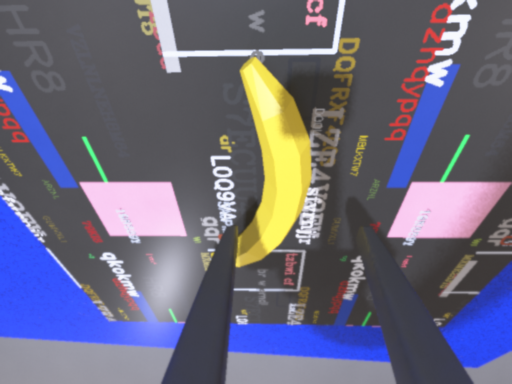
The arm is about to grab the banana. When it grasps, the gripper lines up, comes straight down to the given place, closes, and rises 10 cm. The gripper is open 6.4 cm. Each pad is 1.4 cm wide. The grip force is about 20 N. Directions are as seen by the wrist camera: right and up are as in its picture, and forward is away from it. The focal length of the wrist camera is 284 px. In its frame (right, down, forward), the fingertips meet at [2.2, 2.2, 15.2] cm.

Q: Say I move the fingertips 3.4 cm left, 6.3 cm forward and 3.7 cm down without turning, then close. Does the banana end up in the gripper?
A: No.

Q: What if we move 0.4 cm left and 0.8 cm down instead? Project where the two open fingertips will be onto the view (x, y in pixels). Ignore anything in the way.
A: [230, 246] and [350, 247]

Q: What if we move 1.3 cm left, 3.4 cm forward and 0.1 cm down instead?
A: [221, 227] and [319, 227]

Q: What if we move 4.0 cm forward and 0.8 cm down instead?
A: [241, 235] and [336, 235]

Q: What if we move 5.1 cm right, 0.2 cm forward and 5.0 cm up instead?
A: [331, 140] and [450, 140]

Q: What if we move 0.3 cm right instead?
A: [243, 232] and [363, 232]

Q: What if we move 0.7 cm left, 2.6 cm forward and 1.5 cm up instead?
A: [228, 202] and [330, 202]

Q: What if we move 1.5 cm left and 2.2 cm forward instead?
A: [216, 227] and [320, 227]

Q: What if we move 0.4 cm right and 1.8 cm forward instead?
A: [246, 227] and [353, 228]
